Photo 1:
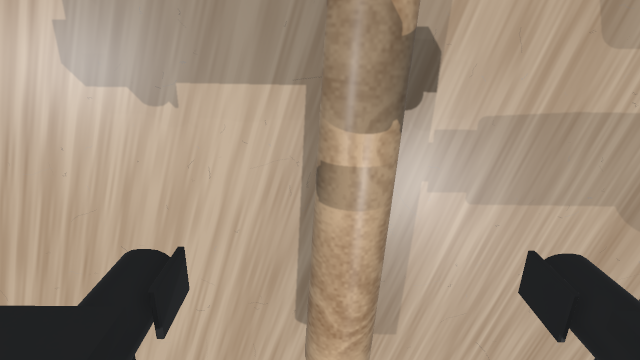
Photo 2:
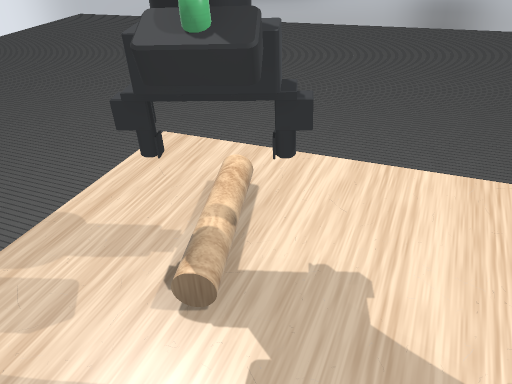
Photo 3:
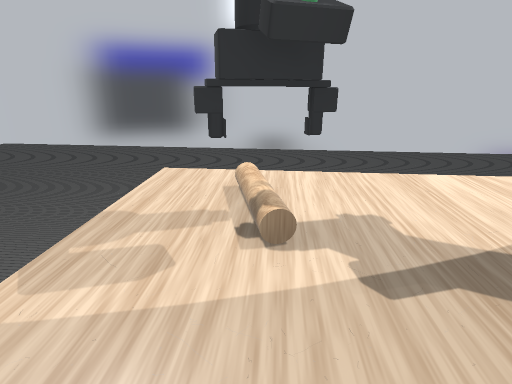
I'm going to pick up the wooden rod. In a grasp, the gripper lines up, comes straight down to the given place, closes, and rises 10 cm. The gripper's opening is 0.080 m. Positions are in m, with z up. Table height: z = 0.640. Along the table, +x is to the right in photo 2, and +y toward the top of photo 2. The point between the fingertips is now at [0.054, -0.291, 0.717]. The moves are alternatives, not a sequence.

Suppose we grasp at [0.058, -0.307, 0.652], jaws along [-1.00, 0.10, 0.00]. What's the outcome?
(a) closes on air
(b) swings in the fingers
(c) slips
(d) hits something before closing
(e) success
e

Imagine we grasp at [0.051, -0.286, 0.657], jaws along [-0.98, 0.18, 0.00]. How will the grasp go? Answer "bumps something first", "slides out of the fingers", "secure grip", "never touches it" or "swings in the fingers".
secure grip

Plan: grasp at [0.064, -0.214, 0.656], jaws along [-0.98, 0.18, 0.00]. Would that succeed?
Yes.

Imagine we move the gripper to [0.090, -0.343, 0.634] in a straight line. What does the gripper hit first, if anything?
The wooden rod

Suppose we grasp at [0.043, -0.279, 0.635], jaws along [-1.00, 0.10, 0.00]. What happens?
A finger hits the table on the way in.

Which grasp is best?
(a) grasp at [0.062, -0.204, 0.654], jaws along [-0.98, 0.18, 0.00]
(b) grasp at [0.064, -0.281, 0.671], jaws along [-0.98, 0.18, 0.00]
(a)

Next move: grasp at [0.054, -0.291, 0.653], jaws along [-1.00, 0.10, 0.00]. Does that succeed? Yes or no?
Yes

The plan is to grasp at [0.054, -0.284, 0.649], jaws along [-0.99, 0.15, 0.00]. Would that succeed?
Yes.
